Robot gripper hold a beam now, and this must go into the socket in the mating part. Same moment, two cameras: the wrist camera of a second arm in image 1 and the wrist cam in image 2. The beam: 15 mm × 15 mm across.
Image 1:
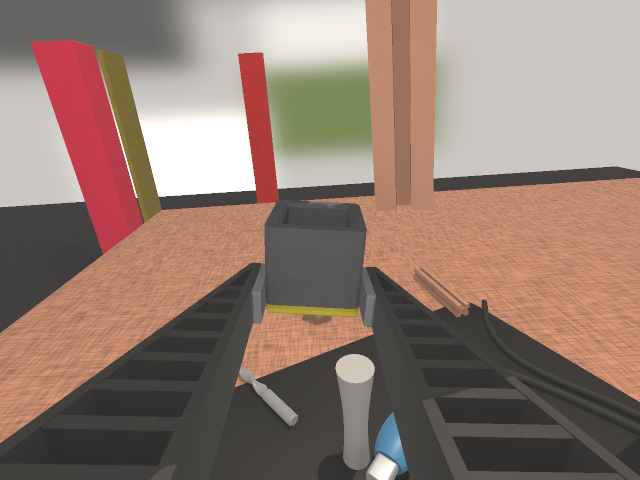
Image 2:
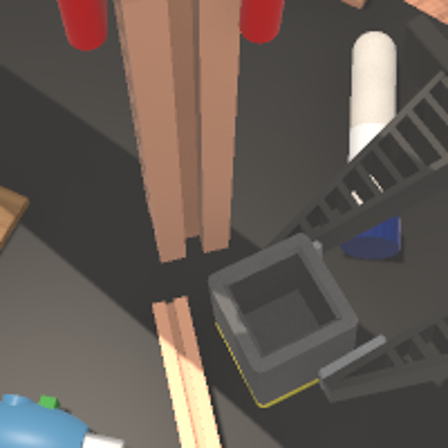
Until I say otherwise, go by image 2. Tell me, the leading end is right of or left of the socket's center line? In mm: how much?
Left, 17.8 mm
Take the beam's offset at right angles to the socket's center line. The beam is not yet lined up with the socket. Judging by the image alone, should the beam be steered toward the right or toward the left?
Toward the right
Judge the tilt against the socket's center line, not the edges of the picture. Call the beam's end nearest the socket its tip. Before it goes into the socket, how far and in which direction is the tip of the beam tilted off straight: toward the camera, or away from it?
8° away from the camera
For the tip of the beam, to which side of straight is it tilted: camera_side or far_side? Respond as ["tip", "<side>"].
["tip", "far_side"]
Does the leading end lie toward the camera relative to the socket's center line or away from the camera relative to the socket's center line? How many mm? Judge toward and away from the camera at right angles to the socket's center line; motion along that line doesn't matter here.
Away, 20.1 mm
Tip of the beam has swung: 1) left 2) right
1
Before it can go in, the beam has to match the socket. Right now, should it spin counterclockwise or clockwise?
counterclockwise
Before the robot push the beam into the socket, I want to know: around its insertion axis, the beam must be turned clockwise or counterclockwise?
Counterclockwise
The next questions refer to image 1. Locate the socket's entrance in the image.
(317, 213)
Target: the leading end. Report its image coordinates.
(403, 201)
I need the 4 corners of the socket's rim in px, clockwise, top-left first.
(288, 203), (347, 206), (351, 226), (280, 222)
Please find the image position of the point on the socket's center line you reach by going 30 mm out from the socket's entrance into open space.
(322, 89)
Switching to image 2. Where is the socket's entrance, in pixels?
(281, 299)
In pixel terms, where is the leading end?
(187, 223)
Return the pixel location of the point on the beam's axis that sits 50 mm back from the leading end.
(180, 121)
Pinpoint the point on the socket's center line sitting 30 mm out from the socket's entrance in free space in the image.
(278, 233)
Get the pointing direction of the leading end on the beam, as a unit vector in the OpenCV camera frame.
[0.01, 0.44, 0.90]
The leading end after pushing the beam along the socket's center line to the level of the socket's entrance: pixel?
(187, 227)
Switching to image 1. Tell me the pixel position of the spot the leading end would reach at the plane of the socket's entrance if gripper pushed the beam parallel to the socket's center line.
(402, 207)
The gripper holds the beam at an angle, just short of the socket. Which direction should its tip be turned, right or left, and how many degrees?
Left, 9 degrees
